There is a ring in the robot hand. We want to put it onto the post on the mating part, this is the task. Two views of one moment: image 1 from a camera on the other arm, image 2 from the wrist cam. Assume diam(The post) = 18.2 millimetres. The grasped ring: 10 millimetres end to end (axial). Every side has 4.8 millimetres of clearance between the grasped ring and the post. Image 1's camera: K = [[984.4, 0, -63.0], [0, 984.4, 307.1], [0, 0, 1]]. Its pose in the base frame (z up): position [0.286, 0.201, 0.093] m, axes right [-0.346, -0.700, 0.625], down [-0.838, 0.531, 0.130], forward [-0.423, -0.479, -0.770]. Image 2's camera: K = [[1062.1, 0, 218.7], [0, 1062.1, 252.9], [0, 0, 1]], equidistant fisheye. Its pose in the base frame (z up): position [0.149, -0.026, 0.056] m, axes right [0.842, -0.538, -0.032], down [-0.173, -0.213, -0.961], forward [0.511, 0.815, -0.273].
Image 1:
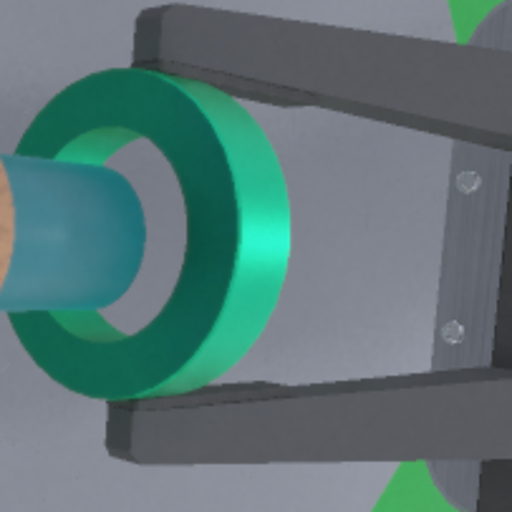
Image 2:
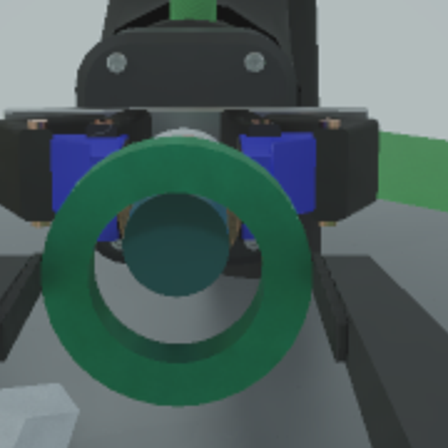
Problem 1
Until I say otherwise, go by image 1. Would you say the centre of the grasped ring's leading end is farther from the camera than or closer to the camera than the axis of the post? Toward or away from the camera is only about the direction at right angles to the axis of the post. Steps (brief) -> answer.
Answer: Image 1: leading end at (100, 235), post at (89, 237)
Image 2: leading end at (177, 264), post at (175, 245)
Let g be the gap along the axis, d the offset away from image 1's camera, and s the offset downward in image 1
s ≈ -0.4 mm
In image 1 it looks 1.3 mm out along the axis: 0.69 g - 0.72 d = 1.3
In image 2 it looks 3.0 mm out along the axis: 0.24 g + 0.96 d + 0.12 s = 3.0
Solving: g = 4.1 mm, d = 2.1 mm
Answer: farther
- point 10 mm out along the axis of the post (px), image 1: (143, 240)
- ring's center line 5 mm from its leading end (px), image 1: (126, 236)
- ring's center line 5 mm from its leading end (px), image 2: (177, 272)
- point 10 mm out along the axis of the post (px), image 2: (174, 260)
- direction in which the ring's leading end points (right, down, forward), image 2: [-0.01, -0.24, 0.97]
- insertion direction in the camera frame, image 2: [-0.01, -0.25, 0.97]
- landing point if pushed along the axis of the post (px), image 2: (178, 257)
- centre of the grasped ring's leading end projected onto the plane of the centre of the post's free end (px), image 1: (77, 233)
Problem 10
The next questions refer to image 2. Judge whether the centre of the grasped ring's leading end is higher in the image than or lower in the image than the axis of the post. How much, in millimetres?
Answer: 2.2 mm lower
